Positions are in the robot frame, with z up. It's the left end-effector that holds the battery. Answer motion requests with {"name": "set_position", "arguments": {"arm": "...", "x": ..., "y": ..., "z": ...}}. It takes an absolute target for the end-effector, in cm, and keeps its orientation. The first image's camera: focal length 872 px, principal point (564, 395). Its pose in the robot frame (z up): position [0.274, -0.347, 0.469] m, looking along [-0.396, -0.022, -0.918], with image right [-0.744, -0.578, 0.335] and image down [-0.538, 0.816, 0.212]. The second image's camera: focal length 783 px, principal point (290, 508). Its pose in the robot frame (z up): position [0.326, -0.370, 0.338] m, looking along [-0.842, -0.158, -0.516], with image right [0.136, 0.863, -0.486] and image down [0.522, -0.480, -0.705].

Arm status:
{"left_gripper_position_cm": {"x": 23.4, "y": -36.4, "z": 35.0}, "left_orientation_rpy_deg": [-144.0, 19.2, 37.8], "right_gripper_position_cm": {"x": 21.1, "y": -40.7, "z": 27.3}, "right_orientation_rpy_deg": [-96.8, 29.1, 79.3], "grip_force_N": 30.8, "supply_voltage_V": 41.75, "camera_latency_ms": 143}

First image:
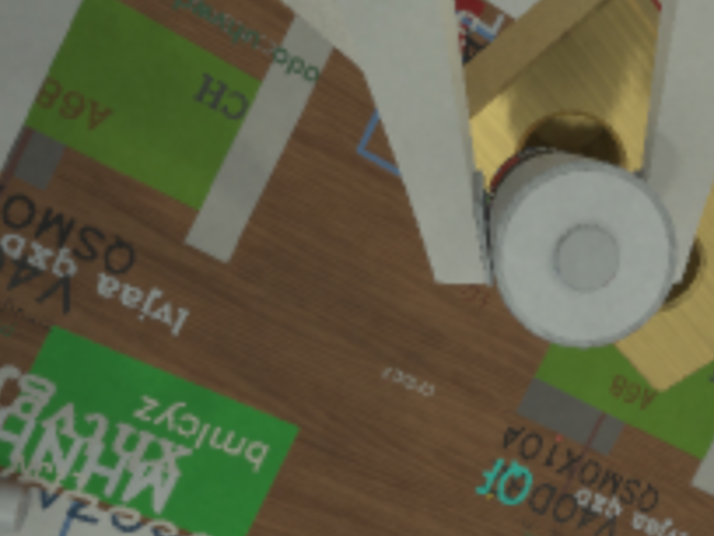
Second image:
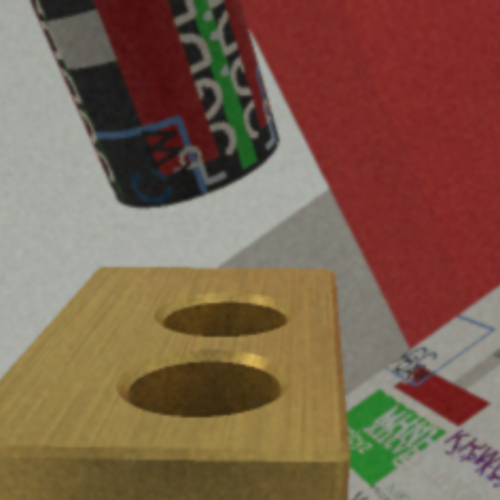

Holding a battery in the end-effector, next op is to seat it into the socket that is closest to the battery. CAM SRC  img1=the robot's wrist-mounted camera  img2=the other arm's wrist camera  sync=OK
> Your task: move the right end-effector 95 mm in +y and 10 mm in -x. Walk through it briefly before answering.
Now at {"x": 21.1, "y": -40.7, "z": 27.3}
Move by {"x": -1.0, "y": 9.5, "z": 0.0}
x: 21.1 - 1.0 = 20.1
y: -40.7 + 9.5 = -31.2
z: 27.3 + 0.0 = 27.3
Answer: {"name": "set_position", "arguments": {"arm": "right", "x": 20.1, "y": -31.2, "z": 27.3}}

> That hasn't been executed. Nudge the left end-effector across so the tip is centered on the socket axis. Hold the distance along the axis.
{"name": "set_position", "arguments": {"arm": "left", "x": 22.7, "y": -36.4, "z": 35.0}}
